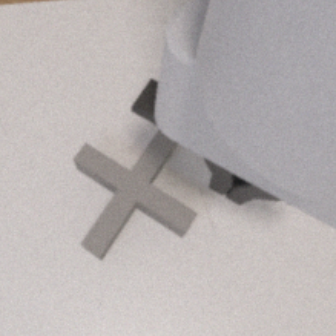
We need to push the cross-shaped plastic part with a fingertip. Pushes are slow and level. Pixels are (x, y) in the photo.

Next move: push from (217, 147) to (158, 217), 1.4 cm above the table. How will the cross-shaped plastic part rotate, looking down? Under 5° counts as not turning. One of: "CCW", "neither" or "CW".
CW
